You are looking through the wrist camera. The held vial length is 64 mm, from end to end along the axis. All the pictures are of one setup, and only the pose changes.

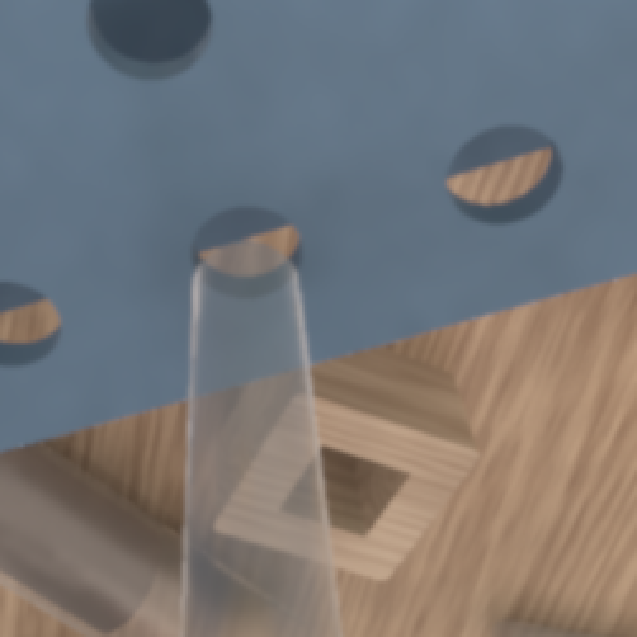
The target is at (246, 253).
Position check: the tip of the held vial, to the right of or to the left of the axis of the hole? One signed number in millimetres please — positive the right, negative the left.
-0.2
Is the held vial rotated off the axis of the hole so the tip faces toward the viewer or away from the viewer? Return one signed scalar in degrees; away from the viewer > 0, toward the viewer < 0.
0
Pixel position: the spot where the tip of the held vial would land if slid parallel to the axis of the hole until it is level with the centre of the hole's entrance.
(244, 253)
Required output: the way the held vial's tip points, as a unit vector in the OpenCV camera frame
[-0.01, -0.44, 0.90]

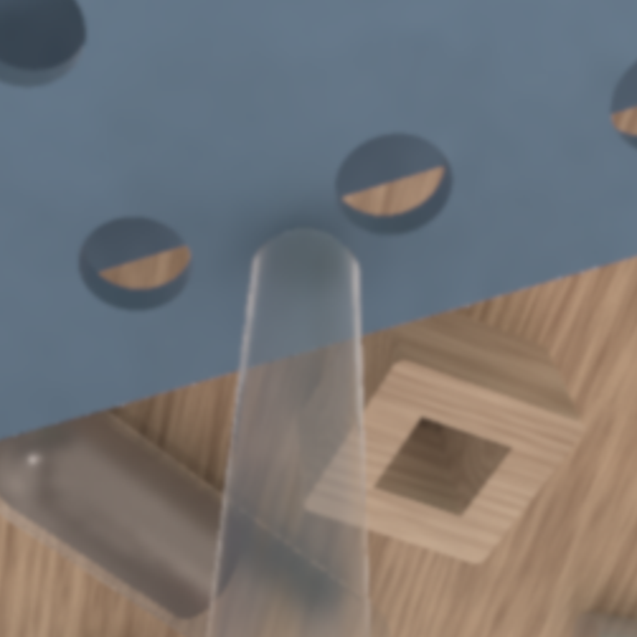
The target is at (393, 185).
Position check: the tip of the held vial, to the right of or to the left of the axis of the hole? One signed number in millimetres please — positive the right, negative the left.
-10.5
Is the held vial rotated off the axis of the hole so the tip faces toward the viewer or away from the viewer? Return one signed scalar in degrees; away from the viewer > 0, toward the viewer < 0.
-2
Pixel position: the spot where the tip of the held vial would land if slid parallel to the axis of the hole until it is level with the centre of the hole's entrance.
(303, 251)
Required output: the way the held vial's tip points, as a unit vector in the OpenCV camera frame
[0.10, -0.47, 0.88]

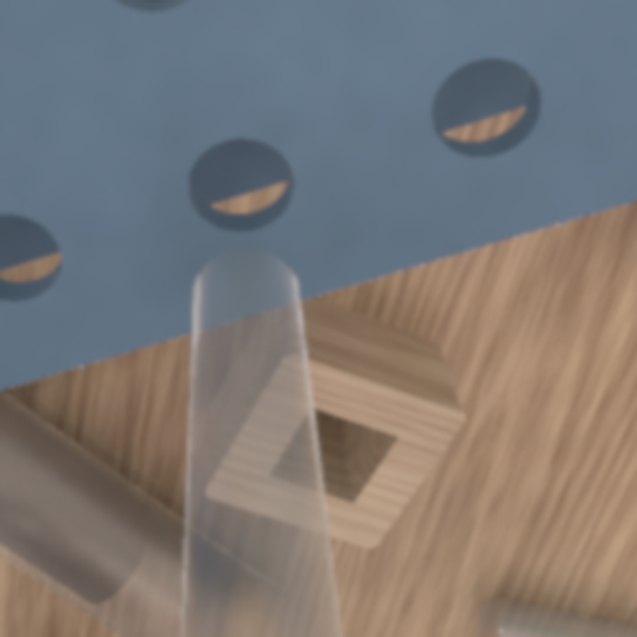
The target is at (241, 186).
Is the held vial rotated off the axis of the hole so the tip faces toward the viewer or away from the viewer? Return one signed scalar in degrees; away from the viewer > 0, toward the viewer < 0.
-1
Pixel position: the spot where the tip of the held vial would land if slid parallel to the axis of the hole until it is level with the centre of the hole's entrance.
(242, 227)
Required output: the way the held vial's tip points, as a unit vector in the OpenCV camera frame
[-0.01, -0.42, 0.91]

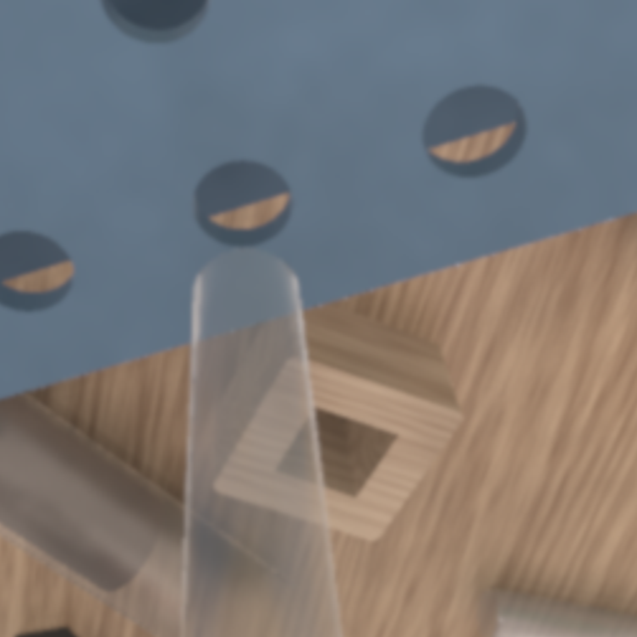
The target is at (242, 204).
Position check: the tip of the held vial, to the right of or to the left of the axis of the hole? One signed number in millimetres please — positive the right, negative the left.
0.0
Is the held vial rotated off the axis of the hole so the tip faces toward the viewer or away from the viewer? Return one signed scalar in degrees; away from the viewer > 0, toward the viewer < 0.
0
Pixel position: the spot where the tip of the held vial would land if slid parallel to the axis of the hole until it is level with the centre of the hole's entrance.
(242, 204)
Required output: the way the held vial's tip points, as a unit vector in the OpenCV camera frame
[-0.01, -0.42, 0.91]

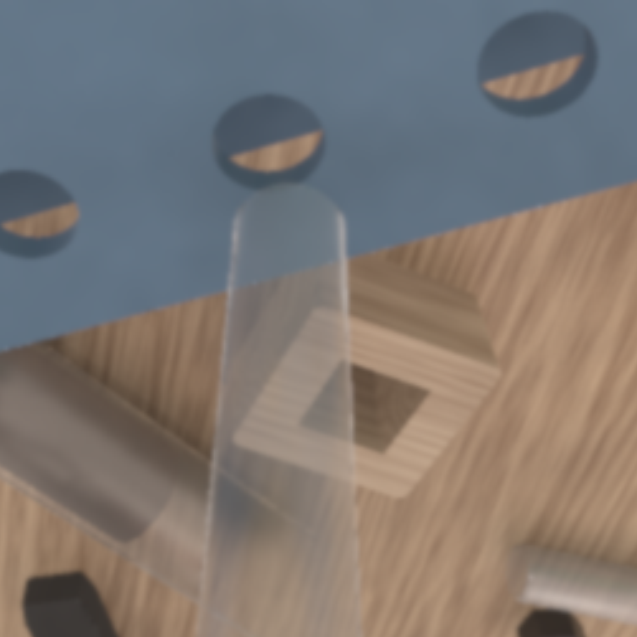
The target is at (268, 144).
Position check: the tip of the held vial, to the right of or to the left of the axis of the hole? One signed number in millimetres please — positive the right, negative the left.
+1.8
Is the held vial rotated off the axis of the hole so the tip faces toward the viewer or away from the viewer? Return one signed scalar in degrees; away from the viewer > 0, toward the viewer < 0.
-7
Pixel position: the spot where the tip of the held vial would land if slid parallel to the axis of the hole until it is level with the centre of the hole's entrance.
(286, 173)
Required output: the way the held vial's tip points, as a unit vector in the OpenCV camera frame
[0.07, -0.58, 0.81]

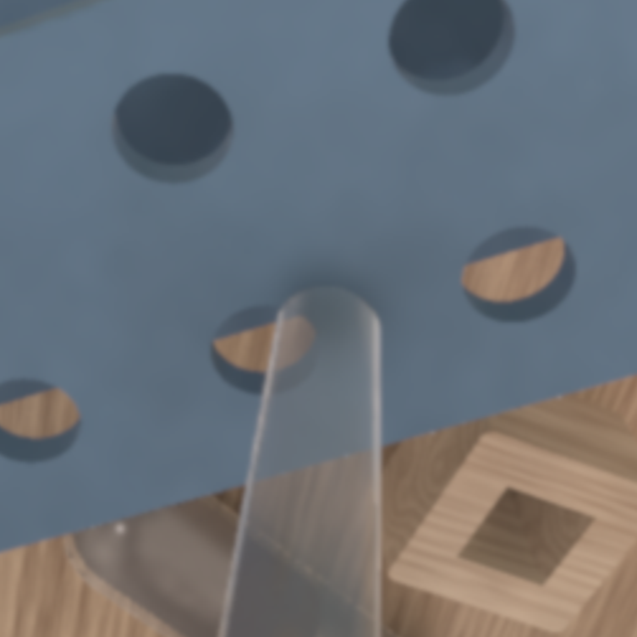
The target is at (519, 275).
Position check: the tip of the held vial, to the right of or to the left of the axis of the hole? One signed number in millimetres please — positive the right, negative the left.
-20.5
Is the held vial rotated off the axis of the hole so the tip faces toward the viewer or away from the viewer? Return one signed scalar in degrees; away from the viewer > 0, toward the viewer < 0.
+6
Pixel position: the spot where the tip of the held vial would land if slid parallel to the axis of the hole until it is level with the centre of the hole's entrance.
(325, 312)
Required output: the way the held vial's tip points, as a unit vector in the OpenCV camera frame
[0.15, -0.32, 0.93]

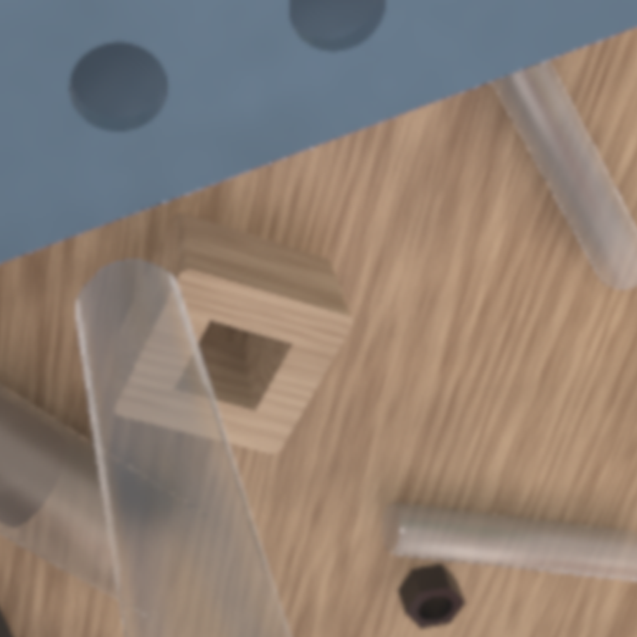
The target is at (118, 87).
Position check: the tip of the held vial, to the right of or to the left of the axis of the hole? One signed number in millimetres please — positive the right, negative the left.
+0.2
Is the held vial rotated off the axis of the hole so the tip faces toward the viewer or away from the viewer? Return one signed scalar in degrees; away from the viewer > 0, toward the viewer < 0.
0
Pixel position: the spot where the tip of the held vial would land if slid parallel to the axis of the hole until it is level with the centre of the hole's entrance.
(123, 175)
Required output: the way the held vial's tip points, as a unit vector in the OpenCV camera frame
[-0.23, -0.40, 0.89]

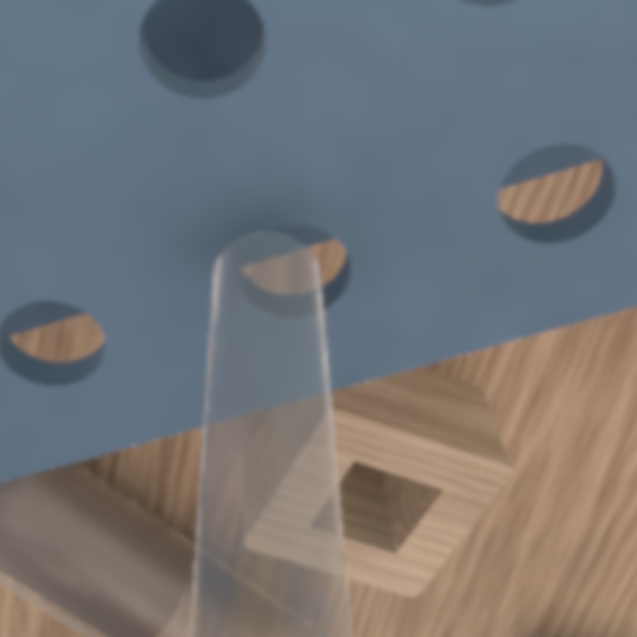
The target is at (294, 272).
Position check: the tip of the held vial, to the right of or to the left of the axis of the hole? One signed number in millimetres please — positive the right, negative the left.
-2.9
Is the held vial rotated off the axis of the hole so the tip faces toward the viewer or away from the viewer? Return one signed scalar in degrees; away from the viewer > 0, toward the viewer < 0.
-2
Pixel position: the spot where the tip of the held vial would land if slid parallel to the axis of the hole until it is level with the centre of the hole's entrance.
(265, 252)
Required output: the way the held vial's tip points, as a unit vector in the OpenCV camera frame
[0.03, -0.46, 0.89]
